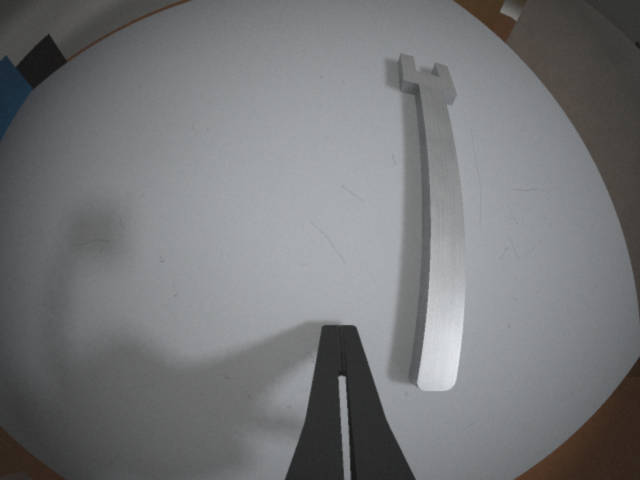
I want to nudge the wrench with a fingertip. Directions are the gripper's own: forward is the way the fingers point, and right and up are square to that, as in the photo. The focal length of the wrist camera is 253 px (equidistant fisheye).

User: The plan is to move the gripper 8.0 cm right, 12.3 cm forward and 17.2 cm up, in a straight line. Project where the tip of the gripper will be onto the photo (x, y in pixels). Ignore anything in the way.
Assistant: [432, 46]

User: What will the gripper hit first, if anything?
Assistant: Nothing

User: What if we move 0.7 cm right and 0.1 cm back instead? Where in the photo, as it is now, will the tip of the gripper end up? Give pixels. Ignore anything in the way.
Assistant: [353, 329]

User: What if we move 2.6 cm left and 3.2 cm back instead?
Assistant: [271, 382]
